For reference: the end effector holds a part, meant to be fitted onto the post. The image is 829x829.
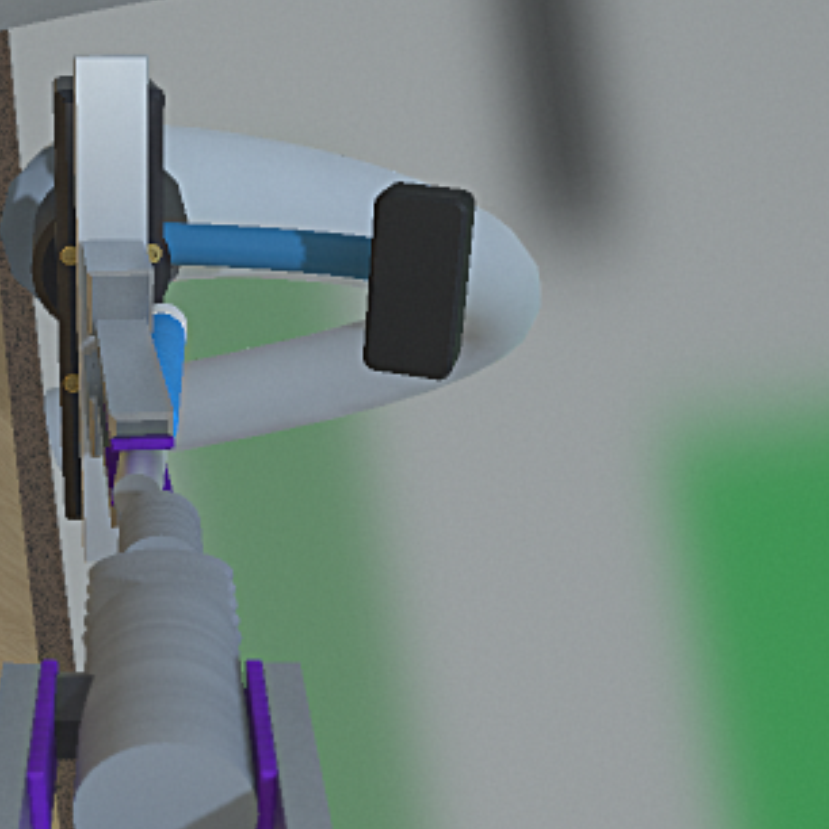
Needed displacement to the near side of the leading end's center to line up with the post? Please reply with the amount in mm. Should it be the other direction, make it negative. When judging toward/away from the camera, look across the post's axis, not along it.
2

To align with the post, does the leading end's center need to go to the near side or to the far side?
near side

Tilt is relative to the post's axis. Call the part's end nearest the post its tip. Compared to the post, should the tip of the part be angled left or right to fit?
Right.

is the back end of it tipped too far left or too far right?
right
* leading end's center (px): (160, 526)
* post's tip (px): (137, 496)
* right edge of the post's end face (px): (161, 499)
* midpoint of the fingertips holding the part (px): (151, 694)
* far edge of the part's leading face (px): (155, 561)
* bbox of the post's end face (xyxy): [112, 473, 161, 518]
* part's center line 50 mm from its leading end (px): (163, 700)
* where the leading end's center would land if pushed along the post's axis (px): (161, 508)
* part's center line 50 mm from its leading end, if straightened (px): (142, 700)
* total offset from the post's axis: 5 mm
